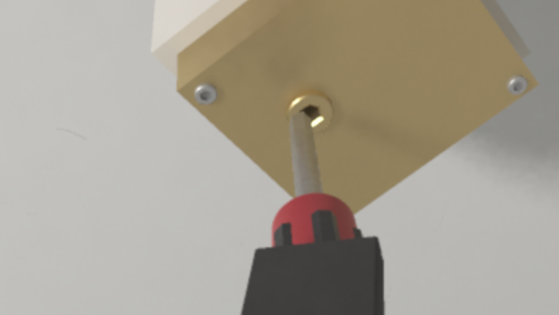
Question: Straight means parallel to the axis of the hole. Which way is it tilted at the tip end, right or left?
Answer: right
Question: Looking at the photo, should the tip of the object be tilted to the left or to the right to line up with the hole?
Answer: To the left.
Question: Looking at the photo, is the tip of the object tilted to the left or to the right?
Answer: To the right.
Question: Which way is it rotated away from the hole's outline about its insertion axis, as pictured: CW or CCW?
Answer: CW
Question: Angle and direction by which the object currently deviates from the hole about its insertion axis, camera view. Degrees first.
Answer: 24° clockwise
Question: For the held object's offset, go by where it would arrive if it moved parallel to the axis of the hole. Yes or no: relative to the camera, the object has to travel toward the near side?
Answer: No
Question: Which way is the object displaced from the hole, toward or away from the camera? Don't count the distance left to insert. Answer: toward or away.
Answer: toward
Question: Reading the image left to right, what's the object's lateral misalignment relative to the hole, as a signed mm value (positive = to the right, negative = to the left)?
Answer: -3.3 mm
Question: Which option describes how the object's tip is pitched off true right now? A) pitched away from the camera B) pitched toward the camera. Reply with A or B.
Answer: A
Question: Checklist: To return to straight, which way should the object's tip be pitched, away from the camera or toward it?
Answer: The tip should be pitched 8° toward the camera.
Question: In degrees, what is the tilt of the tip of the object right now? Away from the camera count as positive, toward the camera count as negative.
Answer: +8°
